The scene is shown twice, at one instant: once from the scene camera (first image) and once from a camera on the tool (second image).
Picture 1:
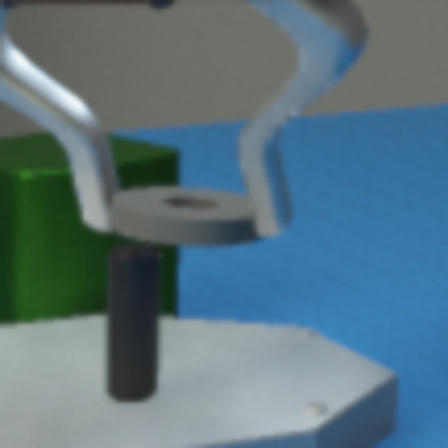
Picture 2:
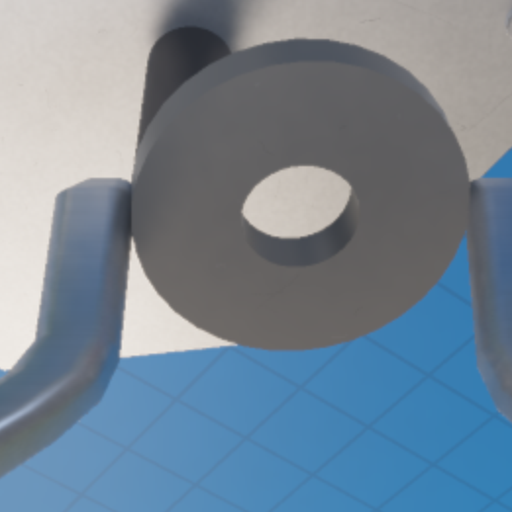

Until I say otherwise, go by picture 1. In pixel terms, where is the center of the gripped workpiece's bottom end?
(188, 229)
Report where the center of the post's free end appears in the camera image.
(134, 247)
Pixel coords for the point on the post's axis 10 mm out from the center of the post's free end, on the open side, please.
(135, 196)
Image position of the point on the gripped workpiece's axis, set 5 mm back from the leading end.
(191, 204)
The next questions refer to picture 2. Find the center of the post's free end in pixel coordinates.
(182, 191)
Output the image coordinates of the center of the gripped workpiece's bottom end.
(293, 189)
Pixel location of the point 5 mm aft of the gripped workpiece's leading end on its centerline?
(300, 216)
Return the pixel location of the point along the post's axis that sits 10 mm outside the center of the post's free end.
(178, 247)
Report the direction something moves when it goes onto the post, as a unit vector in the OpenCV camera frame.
[0.04, -0.60, 0.80]
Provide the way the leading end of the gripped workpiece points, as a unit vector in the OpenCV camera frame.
[-0.03, -0.57, 0.82]
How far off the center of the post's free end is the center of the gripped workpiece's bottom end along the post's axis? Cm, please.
0.39 cm
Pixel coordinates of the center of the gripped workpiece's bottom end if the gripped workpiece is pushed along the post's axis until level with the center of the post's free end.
(292, 169)
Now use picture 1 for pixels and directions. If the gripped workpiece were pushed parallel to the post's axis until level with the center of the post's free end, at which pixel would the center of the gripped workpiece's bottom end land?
(188, 249)
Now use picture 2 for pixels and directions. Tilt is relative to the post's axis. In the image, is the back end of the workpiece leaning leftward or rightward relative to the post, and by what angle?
Rightward, 4°
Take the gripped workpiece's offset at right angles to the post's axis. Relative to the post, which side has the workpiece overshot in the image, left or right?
Right
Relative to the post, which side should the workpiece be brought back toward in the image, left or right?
Left
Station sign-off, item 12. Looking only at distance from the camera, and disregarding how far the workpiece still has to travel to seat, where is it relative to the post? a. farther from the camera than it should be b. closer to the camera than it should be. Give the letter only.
b
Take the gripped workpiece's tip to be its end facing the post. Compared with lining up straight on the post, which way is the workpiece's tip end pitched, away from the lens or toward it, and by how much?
Away from the lens, 2°
